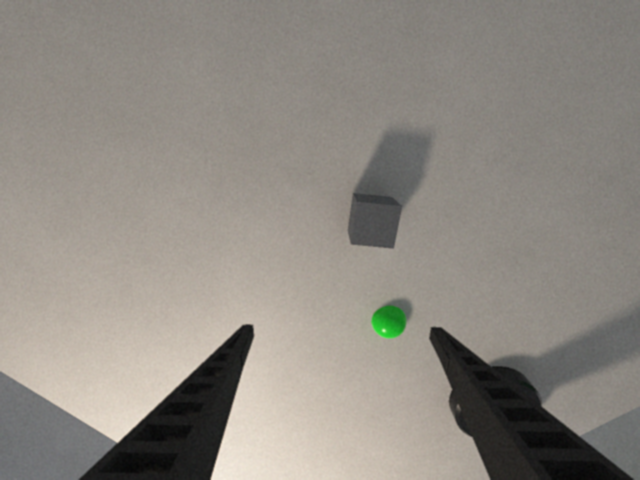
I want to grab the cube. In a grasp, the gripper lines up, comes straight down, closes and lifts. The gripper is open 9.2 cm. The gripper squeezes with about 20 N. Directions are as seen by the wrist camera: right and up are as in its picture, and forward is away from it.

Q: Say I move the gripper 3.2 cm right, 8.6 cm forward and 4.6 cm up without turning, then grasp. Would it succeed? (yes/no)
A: yes

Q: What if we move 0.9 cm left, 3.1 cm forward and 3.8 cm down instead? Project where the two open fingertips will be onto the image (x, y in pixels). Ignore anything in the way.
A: (250, 375) and (396, 377)

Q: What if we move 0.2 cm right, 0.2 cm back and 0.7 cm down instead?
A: (256, 344) and (434, 346)
